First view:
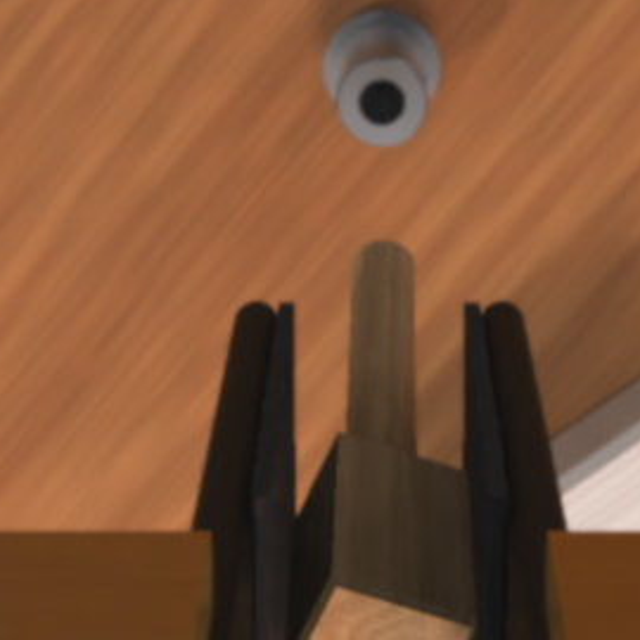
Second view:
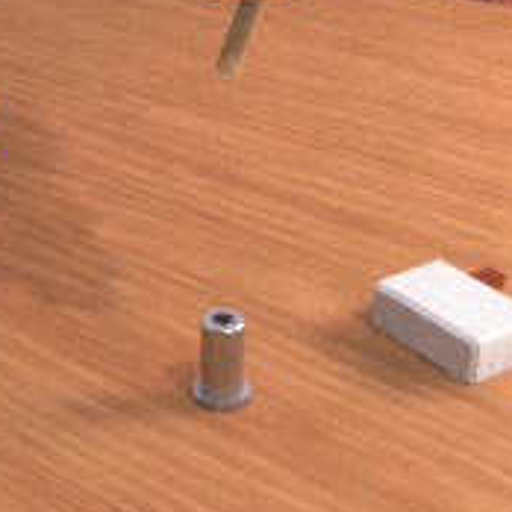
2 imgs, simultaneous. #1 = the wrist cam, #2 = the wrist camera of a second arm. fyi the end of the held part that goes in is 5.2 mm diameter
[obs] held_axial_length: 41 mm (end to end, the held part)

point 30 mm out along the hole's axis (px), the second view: [224, 206]

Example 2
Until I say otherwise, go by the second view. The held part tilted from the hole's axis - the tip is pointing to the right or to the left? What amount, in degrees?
19° left

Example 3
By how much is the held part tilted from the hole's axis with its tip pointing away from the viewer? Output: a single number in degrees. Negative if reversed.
1
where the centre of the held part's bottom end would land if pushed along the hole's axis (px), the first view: [382, 103]
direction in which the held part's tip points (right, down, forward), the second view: [-0.32, 0.81, 0.49]
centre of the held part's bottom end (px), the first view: [383, 265]
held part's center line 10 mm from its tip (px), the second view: [242, 29]
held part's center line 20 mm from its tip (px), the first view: [381, 427]
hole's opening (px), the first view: [382, 102]

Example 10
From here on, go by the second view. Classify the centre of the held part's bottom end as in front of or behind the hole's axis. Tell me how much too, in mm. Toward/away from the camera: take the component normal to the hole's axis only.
0.0 mm
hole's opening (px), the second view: [222, 318]
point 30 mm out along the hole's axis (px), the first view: [382, 167]
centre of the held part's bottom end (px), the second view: [226, 71]
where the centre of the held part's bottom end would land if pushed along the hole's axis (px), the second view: [223, 318]
